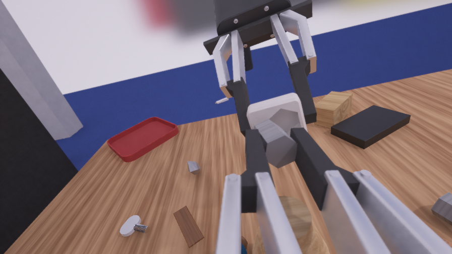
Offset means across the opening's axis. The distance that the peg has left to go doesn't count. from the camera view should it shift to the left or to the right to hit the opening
to the right

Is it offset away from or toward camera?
Away

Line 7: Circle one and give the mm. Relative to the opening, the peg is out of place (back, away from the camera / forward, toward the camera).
Back, away from the camera, 4.4 mm

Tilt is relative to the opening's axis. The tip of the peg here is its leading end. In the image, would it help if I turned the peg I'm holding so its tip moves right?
Yes

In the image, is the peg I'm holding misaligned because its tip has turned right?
No

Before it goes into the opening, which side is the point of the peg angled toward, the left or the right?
It's angled toward the left.
